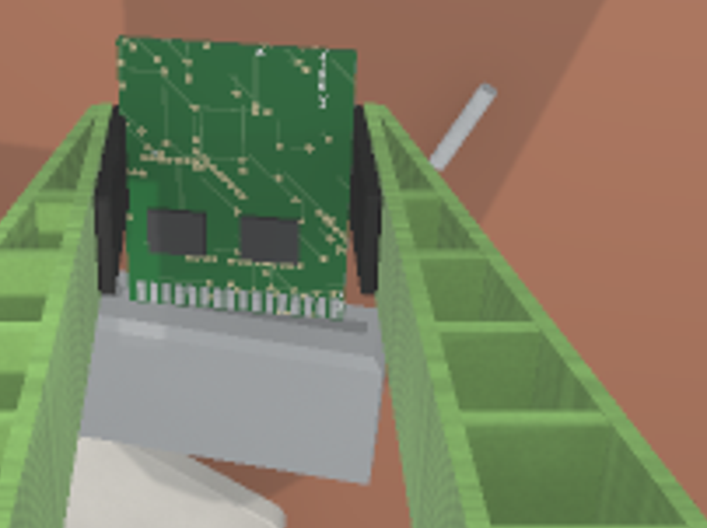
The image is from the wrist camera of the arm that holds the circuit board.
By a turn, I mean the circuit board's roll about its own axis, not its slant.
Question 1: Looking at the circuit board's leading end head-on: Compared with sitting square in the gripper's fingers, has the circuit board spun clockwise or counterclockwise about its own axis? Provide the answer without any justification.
counterclockwise

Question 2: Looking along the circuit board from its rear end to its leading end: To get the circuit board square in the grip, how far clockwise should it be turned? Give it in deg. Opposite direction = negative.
-9

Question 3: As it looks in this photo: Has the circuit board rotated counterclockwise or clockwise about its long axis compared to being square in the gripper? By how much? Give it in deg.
clockwise, 9 degrees

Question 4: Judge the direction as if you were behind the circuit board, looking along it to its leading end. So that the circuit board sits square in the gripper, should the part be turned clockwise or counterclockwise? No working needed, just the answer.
counterclockwise
